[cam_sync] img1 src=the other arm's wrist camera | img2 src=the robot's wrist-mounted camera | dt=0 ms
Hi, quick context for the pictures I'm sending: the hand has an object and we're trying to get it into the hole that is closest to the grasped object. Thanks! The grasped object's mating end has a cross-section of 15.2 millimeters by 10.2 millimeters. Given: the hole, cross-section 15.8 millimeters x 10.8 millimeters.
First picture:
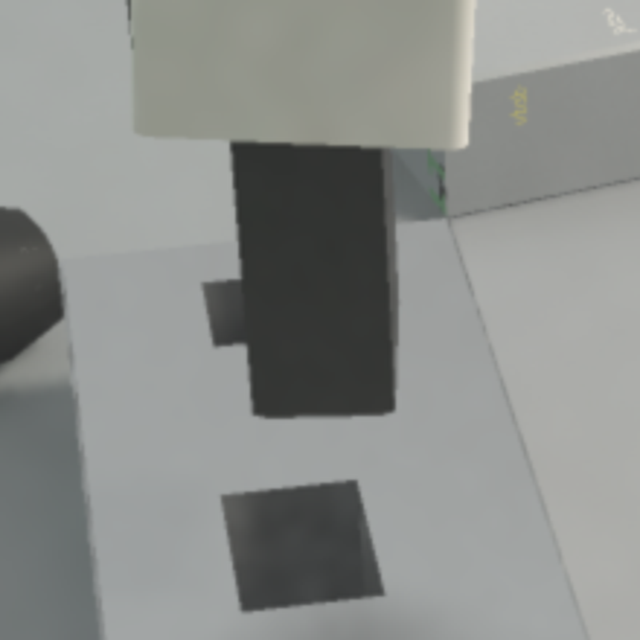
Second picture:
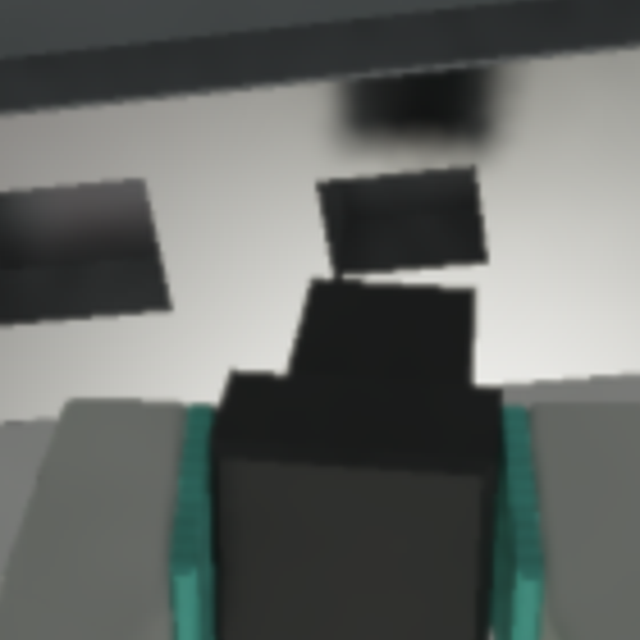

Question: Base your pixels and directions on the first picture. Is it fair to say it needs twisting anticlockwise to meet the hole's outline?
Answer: Yes
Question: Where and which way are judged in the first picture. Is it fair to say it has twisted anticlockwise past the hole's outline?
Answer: No
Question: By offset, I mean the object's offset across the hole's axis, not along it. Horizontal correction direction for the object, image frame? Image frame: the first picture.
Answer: left
